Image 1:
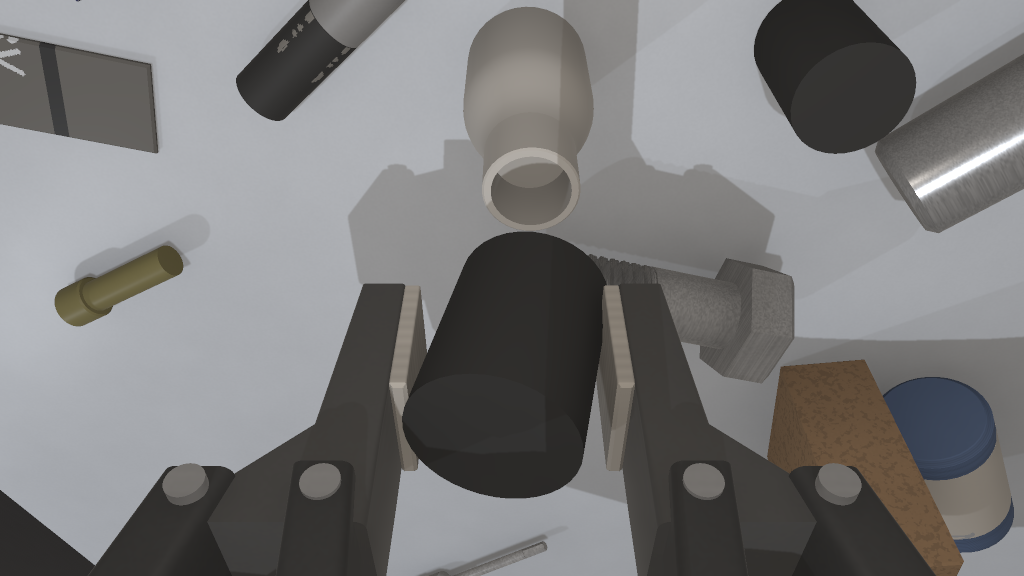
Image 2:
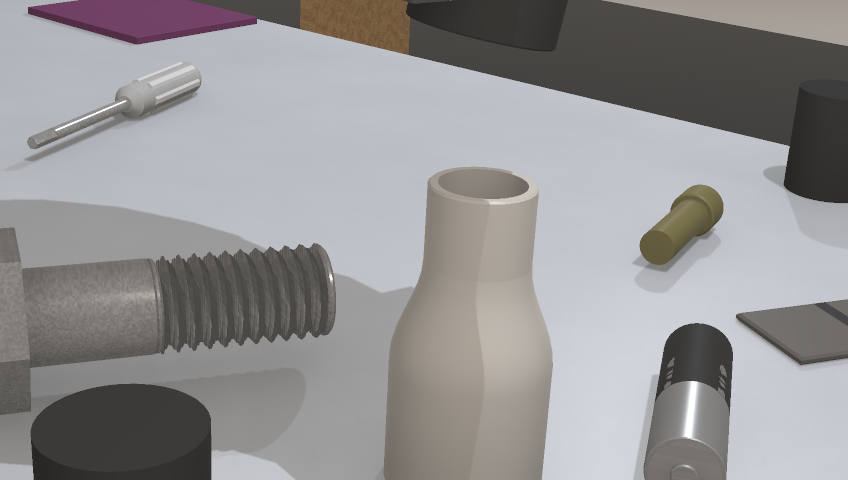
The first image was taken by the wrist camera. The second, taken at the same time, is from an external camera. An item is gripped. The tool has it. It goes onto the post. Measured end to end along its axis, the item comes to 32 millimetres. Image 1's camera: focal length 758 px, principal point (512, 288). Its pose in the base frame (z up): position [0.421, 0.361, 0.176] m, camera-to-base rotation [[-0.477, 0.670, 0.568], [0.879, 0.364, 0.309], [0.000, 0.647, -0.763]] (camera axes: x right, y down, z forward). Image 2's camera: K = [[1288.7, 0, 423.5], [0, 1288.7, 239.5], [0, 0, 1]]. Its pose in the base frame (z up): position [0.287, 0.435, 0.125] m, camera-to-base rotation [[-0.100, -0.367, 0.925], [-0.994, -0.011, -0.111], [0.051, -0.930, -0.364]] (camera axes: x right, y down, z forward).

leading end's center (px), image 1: (534, 292)
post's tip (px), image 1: (531, 192)
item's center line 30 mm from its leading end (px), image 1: (494, 429)
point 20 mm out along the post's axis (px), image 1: (533, 257)
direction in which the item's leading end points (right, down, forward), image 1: [0.20, -0.62, 0.76]
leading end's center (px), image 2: (480, 31)
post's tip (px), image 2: (483, 183)
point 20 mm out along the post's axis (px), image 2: (491, 65)
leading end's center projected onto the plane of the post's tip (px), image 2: (470, 177)
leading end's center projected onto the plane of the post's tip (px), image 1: (531, 208)
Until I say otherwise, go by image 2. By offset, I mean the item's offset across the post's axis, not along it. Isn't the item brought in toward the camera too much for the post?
No
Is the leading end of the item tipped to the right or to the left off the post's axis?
left
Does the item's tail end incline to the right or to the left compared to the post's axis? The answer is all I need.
right
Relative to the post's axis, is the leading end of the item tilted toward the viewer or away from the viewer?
toward
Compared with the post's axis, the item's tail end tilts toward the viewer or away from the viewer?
away
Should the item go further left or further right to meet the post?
right
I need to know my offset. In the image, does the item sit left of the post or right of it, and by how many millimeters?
Left of it, 2 mm
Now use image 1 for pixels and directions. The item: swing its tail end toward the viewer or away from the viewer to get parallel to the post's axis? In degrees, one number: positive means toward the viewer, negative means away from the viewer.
-2
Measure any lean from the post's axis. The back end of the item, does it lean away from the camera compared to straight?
No
